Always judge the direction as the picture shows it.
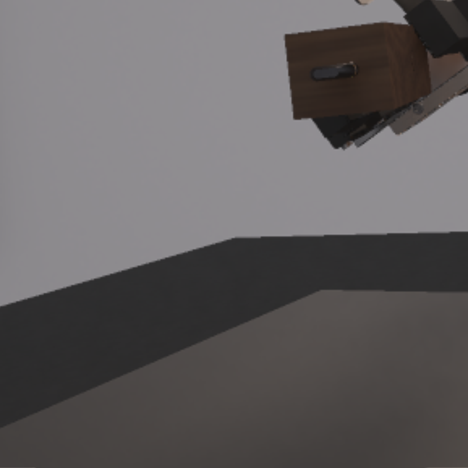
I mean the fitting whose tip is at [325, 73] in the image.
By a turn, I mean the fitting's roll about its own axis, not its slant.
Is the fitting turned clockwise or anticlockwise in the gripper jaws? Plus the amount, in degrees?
clockwise, 30°

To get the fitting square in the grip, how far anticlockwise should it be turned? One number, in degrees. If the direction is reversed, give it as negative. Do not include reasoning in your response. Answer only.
30
